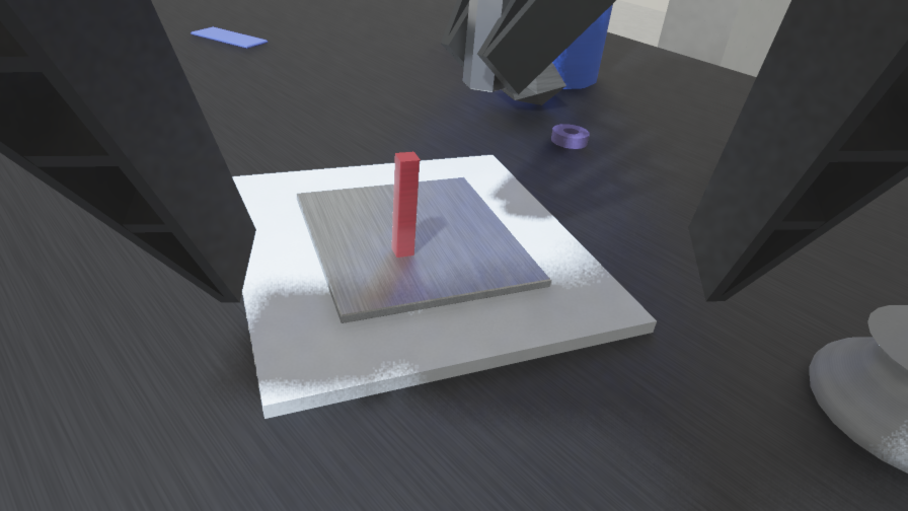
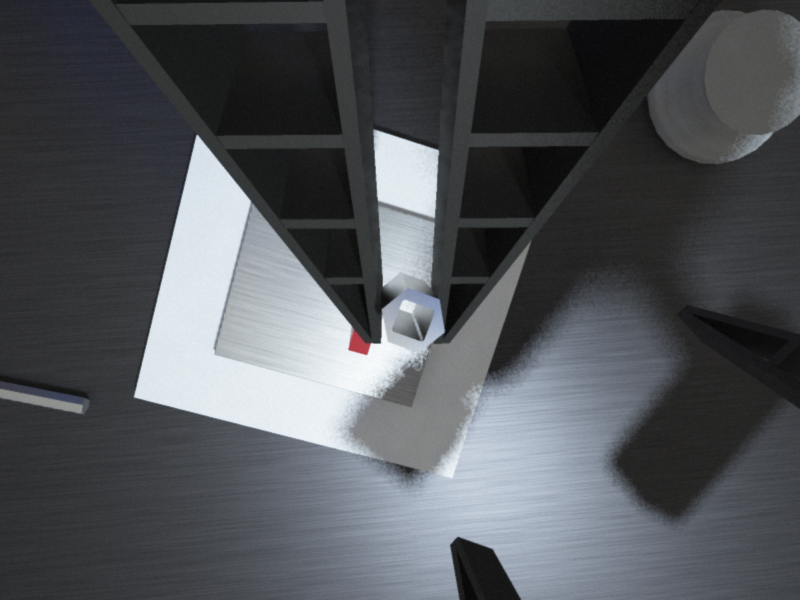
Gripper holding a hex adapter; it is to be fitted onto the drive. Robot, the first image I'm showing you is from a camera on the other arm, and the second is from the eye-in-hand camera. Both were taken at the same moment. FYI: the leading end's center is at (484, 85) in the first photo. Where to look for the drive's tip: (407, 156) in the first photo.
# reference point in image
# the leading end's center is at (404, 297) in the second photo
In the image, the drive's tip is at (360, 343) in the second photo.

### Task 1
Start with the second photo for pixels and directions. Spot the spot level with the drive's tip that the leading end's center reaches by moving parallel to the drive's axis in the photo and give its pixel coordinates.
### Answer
(399, 285)

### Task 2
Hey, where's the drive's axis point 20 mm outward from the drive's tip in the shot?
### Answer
(359, 361)

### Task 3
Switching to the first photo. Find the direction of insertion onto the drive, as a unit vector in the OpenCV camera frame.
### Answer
[-0.09, 0.84, 0.54]

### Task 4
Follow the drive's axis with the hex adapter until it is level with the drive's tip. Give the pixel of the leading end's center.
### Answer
(475, 159)

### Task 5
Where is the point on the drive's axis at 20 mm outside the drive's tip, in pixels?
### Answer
(410, 93)

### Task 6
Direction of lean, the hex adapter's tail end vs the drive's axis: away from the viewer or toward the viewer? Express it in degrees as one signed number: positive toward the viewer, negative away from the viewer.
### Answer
-1

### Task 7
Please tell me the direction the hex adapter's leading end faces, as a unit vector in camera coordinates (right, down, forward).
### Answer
[-0.08, 0.85, 0.53]

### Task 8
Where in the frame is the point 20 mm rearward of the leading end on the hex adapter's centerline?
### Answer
(491, 13)

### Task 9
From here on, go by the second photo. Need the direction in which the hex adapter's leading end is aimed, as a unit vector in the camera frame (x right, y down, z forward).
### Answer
[-0.04, -0.15, 0.99]

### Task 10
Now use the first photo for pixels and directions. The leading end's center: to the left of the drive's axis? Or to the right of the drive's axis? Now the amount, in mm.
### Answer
right, 21.4 mm

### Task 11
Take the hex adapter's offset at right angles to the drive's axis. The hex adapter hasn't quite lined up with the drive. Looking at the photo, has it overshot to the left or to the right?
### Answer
It has overshot to the right.

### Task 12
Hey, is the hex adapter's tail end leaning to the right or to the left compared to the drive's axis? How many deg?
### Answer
0°

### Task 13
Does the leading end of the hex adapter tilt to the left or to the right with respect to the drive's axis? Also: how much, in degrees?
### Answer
0°

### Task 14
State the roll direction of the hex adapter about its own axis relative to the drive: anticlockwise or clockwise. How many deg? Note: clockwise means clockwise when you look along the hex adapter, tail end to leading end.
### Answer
clockwise, 4°

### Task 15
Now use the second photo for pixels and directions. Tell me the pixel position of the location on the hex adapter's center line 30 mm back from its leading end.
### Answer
(412, 319)

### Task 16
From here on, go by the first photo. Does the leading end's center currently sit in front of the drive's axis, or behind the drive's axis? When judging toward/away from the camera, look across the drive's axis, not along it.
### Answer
behind

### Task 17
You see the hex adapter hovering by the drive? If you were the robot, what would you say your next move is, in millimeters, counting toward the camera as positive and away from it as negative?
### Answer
+2.1 mm

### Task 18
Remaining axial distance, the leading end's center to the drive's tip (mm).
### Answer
23.9 mm
